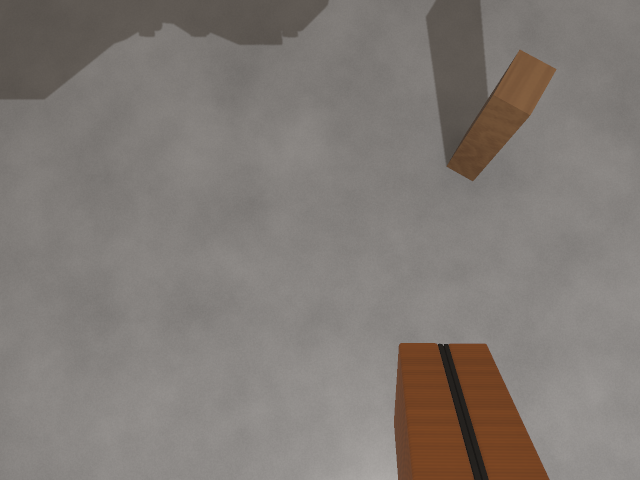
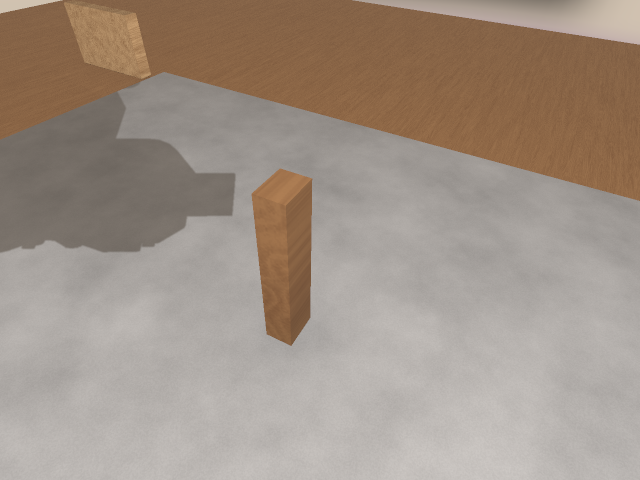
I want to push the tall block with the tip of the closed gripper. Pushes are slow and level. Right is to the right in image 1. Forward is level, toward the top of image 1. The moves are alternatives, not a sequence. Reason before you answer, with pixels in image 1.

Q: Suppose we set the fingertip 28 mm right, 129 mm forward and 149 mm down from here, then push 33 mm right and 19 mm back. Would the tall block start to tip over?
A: Center of mass: (492, 125)
Path: (434, 69) to (510, 111)
The push is 71 mm up, and the edge of the base is 8 mm past the center of mass.
Tipping takes table friction over about 0.1, and most tables have more.
Answer: Yes

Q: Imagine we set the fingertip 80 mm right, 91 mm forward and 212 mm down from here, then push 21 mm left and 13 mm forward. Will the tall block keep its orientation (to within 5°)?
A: Center of mass: (492, 125)
Path: (513, 188) to (473, 165)
Looking along the push, its line passes 6 mm left of the center of mass.
Pushing on the left turns it clockwise.
Answer: No

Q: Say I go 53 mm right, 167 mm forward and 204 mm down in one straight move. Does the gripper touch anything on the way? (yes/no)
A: Path of the gripper's tip: (439, 385) to (460, 47)
Height above the table: 220 mm to 15 mm
After 190 mm, a finger hits the tall block at (493, 94).
Answer: yes

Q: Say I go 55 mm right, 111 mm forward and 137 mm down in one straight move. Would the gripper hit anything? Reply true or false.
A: Path of the gripper's tip: (439, 385) to (504, 98)
Height above the table: 220 mm to 82 mm
After 164 mm, a finger hits the tall block at (521, 110).
Answer: true
